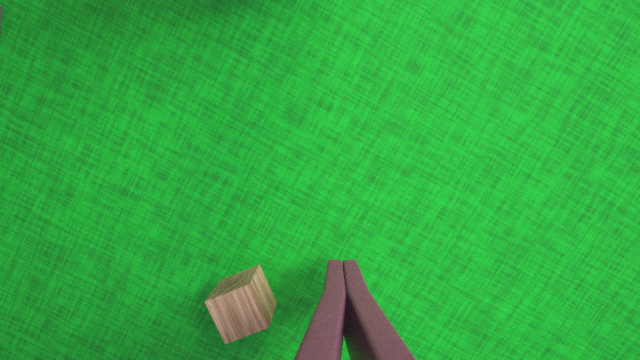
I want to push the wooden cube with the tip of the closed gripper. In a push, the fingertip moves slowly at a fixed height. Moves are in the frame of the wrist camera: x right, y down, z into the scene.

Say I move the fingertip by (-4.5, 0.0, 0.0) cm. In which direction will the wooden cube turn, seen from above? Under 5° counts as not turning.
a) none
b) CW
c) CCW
c

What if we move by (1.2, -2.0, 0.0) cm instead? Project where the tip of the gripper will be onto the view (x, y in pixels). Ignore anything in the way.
(369, 234)

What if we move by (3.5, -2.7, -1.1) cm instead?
(432, 220)

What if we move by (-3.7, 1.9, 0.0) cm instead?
(254, 327)

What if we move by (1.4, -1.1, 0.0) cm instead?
(374, 256)

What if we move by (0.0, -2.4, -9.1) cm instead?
(388, 323)
